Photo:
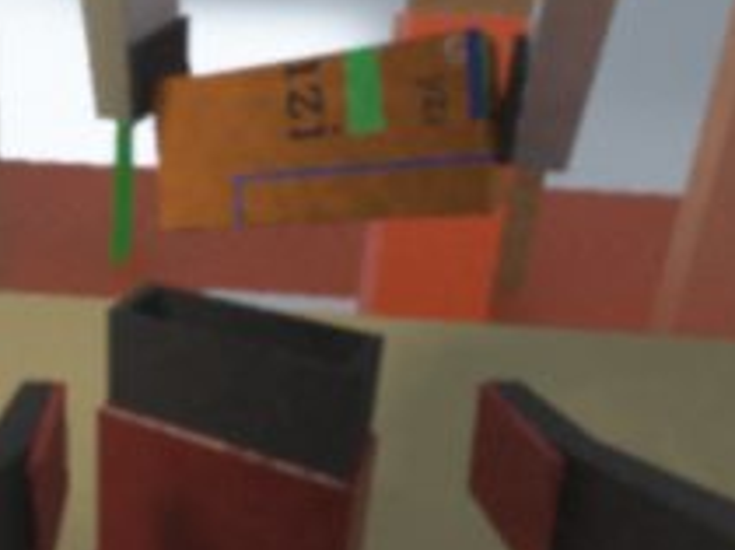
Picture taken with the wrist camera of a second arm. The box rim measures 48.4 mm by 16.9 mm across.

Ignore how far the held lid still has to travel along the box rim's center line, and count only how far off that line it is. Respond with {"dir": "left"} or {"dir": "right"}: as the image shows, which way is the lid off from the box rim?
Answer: {"dir": "right"}

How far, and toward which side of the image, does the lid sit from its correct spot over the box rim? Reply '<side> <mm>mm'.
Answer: right 14mm

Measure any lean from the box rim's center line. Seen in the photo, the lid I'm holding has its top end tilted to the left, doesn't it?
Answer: Yes

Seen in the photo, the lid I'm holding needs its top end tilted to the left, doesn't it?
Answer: No

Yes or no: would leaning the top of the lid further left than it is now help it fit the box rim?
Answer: no

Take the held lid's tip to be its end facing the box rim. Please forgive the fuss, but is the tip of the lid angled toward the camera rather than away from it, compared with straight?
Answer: Yes

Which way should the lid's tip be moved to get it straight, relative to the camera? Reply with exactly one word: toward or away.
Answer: away

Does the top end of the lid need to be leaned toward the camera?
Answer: Yes
